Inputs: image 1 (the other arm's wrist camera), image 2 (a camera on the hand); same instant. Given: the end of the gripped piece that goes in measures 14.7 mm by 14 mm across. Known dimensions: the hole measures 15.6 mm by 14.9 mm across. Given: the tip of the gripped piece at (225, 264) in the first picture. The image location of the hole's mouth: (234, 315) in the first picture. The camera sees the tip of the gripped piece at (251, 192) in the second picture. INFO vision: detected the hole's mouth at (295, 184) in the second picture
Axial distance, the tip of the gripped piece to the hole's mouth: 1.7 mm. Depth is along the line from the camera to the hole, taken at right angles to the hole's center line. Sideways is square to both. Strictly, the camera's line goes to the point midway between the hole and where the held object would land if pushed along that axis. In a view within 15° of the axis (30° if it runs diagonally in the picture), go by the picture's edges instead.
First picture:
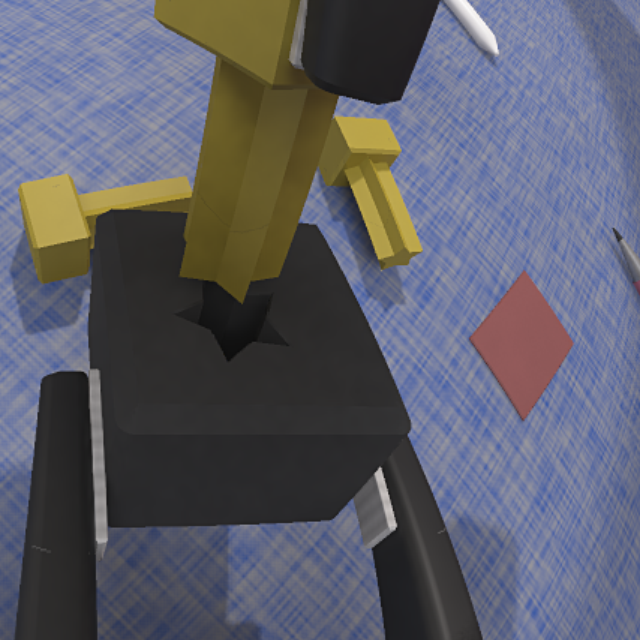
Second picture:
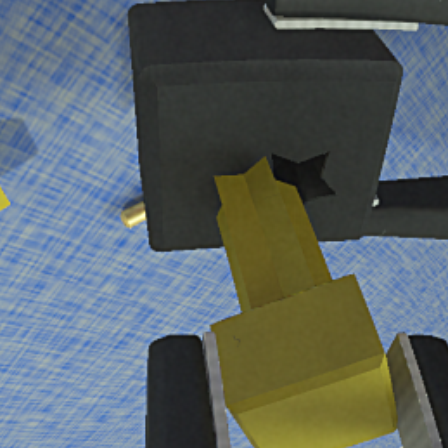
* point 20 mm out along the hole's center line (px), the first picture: (275, 183)
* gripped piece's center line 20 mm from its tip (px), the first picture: (259, 137)
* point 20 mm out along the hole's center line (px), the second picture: (326, 268)
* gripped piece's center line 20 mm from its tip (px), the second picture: (280, 278)
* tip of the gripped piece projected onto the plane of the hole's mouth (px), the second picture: (249, 185)
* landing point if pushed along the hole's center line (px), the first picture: (222, 274)
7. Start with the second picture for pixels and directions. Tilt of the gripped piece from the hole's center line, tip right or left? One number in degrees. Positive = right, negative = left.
-1
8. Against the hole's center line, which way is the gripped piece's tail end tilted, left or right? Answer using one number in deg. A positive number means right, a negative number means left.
1
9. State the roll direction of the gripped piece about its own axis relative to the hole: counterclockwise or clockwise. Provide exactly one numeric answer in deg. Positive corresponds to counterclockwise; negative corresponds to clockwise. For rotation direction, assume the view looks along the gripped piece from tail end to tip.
23
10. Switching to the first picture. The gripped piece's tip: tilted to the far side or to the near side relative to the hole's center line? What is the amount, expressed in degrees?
far side, 1°
